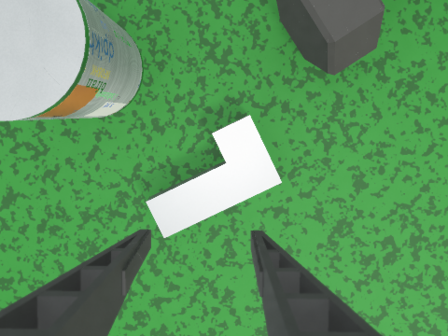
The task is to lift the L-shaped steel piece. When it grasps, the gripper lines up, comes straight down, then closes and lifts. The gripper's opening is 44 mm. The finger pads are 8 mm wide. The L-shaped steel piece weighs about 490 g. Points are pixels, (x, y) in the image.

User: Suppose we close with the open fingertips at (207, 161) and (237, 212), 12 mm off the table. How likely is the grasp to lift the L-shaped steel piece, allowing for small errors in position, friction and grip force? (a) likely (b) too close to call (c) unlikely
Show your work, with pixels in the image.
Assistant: Way in: clear.
The fingers overlap it by 5 mm from their tips.
Width at the pads: 30 mm
Once gripped, the pads press on it about 5° from head-on.
Weight: about 490 g
Center of mass: (218, 179), 5 mm horizontally from the middle of where it's gripped
The pads can hold that.
Answer: a
